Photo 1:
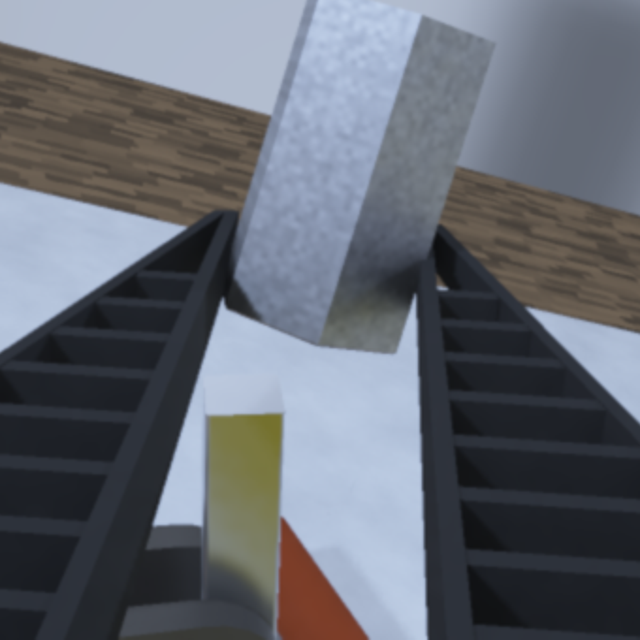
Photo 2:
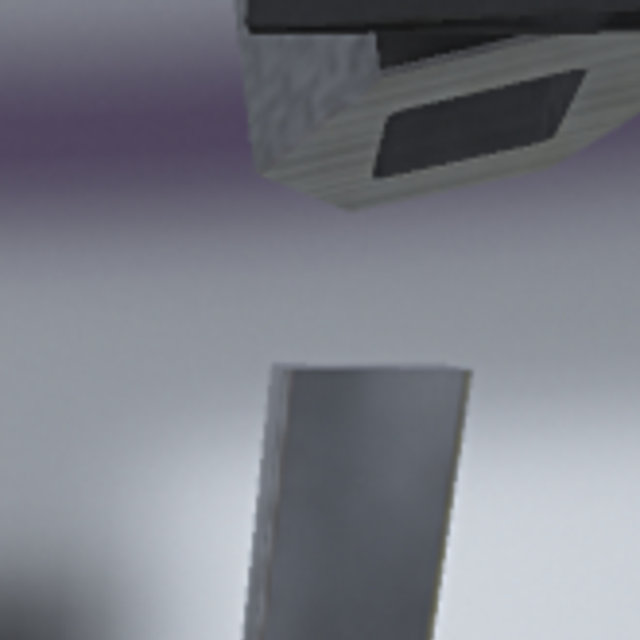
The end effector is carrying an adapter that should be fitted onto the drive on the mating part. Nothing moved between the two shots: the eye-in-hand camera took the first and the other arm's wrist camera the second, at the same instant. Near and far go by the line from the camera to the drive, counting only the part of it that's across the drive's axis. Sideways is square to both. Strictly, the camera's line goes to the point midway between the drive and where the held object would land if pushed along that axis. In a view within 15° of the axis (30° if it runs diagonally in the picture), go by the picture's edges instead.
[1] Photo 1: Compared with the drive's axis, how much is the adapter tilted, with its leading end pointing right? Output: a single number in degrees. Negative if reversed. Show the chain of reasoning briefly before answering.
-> Leading end at (305, 319)
30 mm back along its center line: (382, 70)
If it were straight, that would be at (315, 66)
The difference has a component of 70.8 px right
At about 9.08 px/mm, that's 70.8 / 9.08 = 7.8 mm
Its back end leans asin(7.8 / 30) = 15° that way, so its leading end points left
Answer: -15

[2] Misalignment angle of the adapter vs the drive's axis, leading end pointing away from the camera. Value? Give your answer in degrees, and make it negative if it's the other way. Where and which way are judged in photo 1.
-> -14

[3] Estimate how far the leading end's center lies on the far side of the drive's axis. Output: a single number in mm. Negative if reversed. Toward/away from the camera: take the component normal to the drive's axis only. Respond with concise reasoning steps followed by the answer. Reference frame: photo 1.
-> Photo 1: leading end at (305, 319), drive at (243, 393)
Photo 2: leading end at (473, 127), drive at (367, 366)
Let g be the gap along the axis, d the offset away from photo 1's camera, and s the offset to the right in photo 1
s ≈ 7.1 mm
In photo 1 it looks 8.5 mm out along the axis: 0.86 g + 0.5 d - 0.01 s = 8.5
In photo 2 it looks 4.0 mm across the axis (right is positive): -1.0 d - 0.02 s = 4.0
Solving: g = 12.4 mm, d = -4.1 mm
Answer: -4.1

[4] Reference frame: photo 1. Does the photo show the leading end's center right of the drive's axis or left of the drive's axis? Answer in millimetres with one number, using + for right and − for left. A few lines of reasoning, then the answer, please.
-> Leading end at (305, 319), drive at (243, 393)
Gap along the axis ≈ 12.4 mm
Pushed straight on, it lands at (301, 412)
Its miss has a component of 58.6 px right
Scale that way ≈ 8.27 px/mm
Offset = 58.6 / 8.27 = 7.1 mm
Answer: 7.1

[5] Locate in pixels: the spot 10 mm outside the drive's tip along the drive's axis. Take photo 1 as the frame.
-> (244, 320)

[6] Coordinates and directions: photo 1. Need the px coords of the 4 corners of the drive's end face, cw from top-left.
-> (203, 375), (278, 373), (285, 412), (205, 415)

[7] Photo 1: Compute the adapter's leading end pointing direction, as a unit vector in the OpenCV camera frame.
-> [-0.30, 0.95, 0.10]

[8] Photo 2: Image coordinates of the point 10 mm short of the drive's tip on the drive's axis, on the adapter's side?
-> (392, 165)

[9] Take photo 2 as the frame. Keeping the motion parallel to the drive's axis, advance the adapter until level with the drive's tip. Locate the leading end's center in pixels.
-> (439, 363)

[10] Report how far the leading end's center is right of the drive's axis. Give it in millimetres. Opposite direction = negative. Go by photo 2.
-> 3.8

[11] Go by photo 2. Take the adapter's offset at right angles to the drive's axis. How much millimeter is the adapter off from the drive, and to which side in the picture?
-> 3.8 mm to the right
